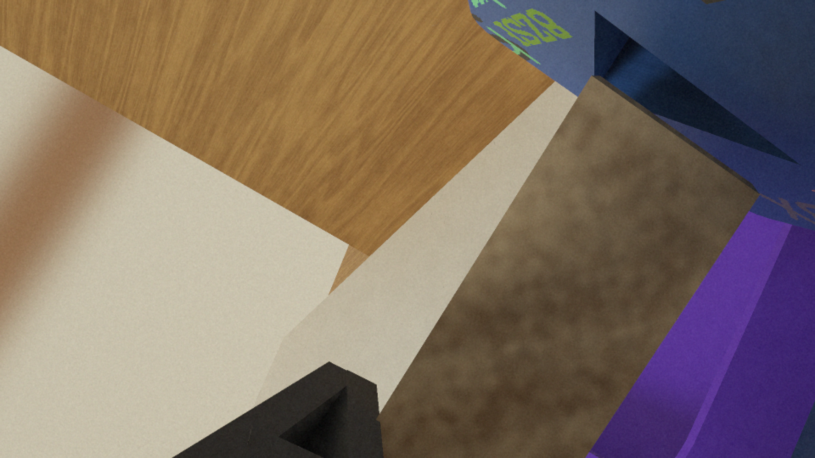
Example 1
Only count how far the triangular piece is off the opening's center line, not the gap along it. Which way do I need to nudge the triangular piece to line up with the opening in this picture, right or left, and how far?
Left, 1 mm
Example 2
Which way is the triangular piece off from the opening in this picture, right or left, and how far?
Right, 1 mm
